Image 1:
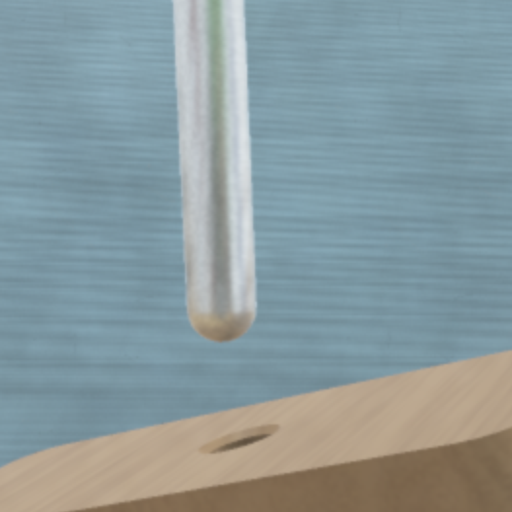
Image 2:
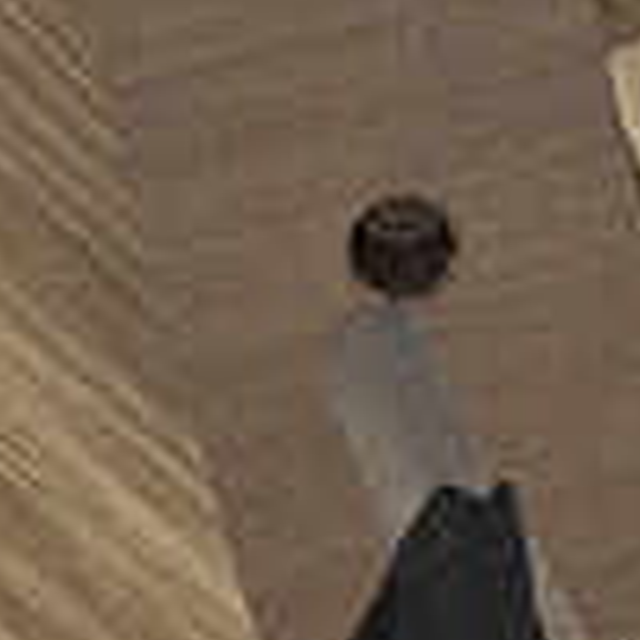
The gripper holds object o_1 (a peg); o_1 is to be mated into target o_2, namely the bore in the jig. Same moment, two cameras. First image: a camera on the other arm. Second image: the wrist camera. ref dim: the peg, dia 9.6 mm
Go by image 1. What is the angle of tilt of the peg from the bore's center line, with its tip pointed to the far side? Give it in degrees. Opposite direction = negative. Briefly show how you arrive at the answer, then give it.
If it were straight, the peg would be seen about 84° from end-on
It's seen about 85° from end-on
Its tail end leans 85 - 84 = 1° to the far side, so its tip points to the near side
Answer: -1
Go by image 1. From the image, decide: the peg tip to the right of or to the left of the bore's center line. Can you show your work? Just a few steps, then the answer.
Tip at [223, 341], bore at [239, 439]
Gap along the axis ≈ 14.7 mm
Pushed straight in, it lands at [254, 443]
Its miss has a component of 13.5 px right
Scale that way ≈ 7.15 px/mm
Offset = 13.5 / 7.15 = 1.9 mm
Answer: Right
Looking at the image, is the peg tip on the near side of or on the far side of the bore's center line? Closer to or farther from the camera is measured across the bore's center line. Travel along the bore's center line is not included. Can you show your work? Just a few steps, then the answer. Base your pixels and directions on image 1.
Tip at [223, 341], bore at [239, 439]
Gap along the axis ≈ 14.7 mm
Pushed straight in, it lands at [254, 443]
Its miss has a component of 8.5 px to the near side
Scale that way ≈ 1.34 px/mm
Offset = 8.5 / 1.34 = 6.3 mm
Answer: Near side
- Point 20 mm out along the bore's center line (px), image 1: [197, 305]
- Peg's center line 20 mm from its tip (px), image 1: [216, 194]
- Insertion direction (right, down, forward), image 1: [0.30, 0.95, 0.07]
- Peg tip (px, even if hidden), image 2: [363, 334]
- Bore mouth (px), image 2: [401, 248]
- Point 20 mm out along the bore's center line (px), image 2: [401, 282]
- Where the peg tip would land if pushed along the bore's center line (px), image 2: [366, 305]
